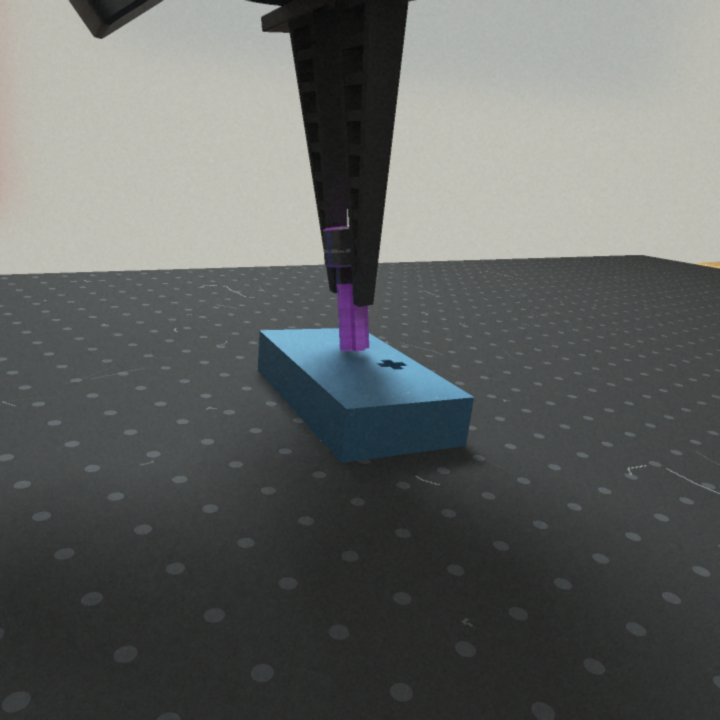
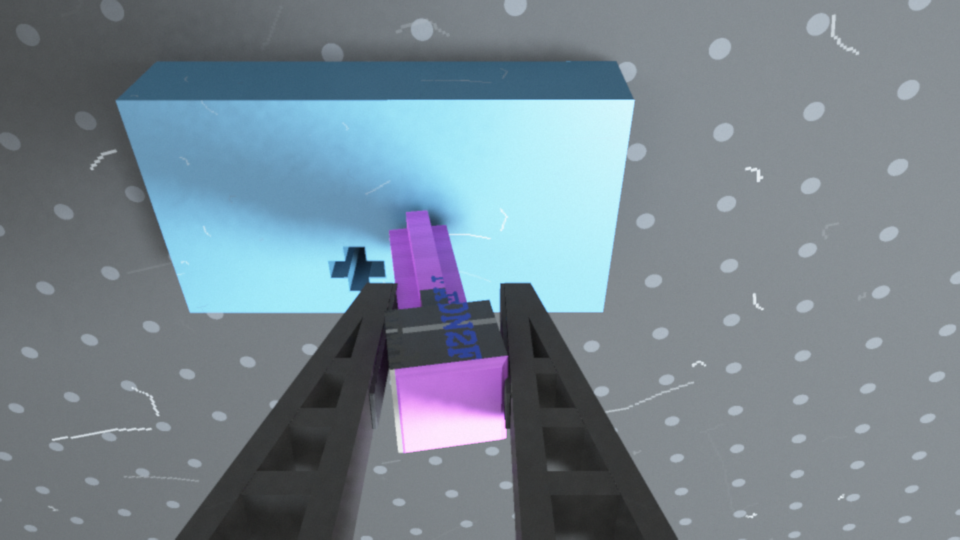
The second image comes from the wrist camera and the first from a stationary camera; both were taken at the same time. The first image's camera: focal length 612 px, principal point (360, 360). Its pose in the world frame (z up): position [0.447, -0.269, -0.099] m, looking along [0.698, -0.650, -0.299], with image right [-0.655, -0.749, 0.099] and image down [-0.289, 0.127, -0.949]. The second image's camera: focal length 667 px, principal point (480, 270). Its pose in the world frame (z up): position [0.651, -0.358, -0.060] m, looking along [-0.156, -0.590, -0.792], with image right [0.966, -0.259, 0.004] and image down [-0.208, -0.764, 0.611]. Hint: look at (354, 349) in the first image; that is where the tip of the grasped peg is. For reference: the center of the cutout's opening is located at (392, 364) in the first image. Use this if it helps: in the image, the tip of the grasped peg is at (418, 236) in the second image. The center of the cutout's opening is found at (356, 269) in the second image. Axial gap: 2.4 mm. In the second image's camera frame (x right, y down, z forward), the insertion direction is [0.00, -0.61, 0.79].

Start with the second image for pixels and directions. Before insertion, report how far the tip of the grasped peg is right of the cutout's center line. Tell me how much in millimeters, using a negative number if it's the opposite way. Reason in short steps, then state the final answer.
Tip at (418, 236), cutout at (356, 269)
Gap along the axis ≈ 2.4 mm
Pushed straight in, it lands at (419, 229)
Its miss has a component of 54.1 px right
Scale that way ≈ 4.97 px/mm
Offset = 54.1 / 4.97 = 10.9 mm
So: 10.9
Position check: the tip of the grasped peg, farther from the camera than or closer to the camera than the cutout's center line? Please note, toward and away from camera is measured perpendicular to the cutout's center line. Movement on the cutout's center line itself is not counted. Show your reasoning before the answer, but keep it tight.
The second image: tip at (418, 236), cutout at (356, 269)
The first image: tip at (354, 349), cutout at (392, 364)
Let g be the gap along the axis, d the offset away from the second image's camera, and s the offset to the right in the second image
s ≈ 10.9 mm
In the second image it looks -9.0 mm out along the axis: 0.63 g + 0.78 d - 0.05 s = -9.0
In the first image it looks 4.2 mm out along the axis: 0.95 g + 0.09 d + 0.29 s = 4.2
Solving: g = 2.3 mm, d = -12.7 mm
So: closer
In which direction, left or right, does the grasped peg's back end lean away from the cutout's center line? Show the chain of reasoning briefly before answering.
Tip at (418, 236)
30 mm back along its center line: (436, 331)
If it were straight, that would be at (405, 343)
The difference has a component of 28.0 px right
At about 6.27 px/mm, that's 28.0 / 6.27 = 4.5 mm
Its back end leans asin(4.5 / 30) = 9° that way, so its tip points left
So: right
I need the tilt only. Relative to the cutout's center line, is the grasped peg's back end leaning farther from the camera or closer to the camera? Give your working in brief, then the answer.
Tip at (418, 236)
30 mm back along its center line: (436, 331)
If it were straight, that would be at (405, 343)
The difference has a component of 15.1 px closer to the camera
At about 4.6 px/mm, that's 15.1 / 4.6 = 3.3 mm
Its back end leans asin(3.3 / 30) = 6° that way, so its tip points farther from the camera
So: closer
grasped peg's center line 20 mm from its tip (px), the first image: (352, 299)
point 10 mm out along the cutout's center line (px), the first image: (395, 339)
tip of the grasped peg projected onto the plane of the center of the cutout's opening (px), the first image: (354, 354)
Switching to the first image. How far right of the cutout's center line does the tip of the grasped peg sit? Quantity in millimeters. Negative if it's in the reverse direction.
-15.4
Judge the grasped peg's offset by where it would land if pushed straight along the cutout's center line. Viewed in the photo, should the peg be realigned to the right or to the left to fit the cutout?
Right
